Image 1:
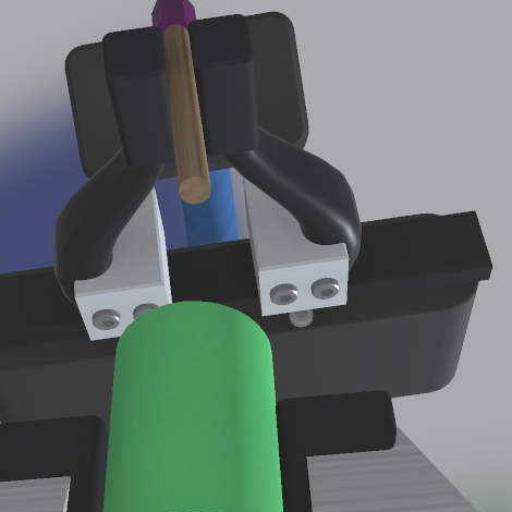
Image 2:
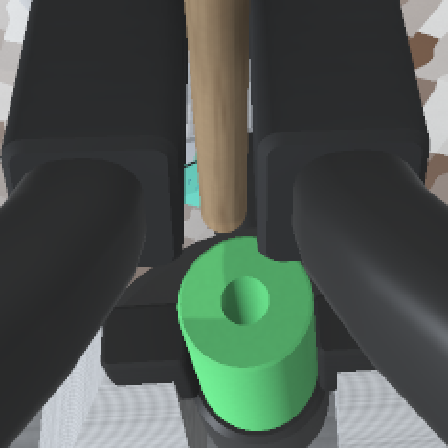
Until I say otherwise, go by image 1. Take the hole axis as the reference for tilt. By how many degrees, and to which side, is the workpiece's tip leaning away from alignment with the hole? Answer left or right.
4 degrees, right

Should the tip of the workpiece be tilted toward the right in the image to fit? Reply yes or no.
no

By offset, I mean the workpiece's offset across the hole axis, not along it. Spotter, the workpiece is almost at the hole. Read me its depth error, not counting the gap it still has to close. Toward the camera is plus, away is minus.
-4 mm

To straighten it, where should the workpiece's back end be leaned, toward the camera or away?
It should be leaned toward the camera.

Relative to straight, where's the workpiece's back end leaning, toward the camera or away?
It's leaning away from the camera.

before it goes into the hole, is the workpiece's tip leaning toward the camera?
yes
